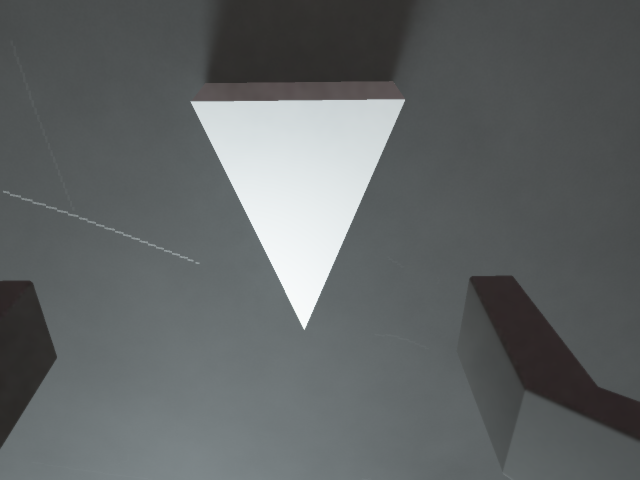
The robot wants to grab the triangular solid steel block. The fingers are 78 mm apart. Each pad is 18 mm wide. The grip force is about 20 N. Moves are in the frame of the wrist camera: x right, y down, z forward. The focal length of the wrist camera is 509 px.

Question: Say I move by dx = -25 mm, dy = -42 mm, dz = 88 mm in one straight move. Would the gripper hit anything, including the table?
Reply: Yes
